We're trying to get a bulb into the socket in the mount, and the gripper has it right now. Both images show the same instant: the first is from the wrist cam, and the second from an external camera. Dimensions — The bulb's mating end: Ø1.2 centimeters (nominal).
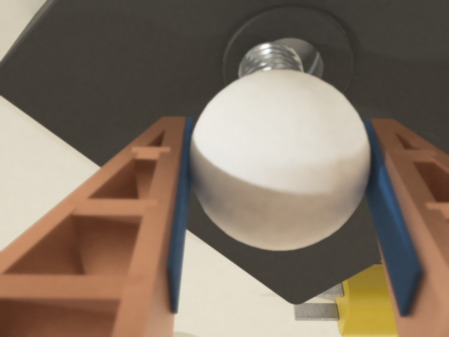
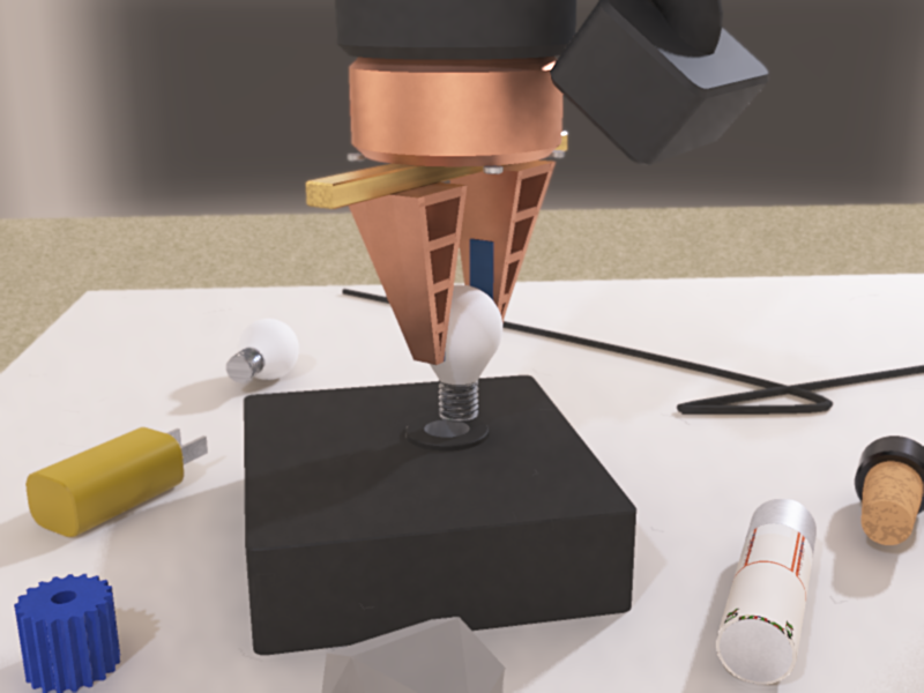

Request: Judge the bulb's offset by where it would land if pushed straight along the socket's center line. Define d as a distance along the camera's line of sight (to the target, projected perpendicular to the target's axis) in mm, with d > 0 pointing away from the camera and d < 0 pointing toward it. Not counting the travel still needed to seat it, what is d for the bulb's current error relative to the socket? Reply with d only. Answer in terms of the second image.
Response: 2
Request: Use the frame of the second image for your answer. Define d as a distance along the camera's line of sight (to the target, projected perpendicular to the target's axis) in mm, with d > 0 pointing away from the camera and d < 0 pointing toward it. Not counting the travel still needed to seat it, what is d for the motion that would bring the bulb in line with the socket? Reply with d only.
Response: -2
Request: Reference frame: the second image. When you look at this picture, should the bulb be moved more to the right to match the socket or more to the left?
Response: left
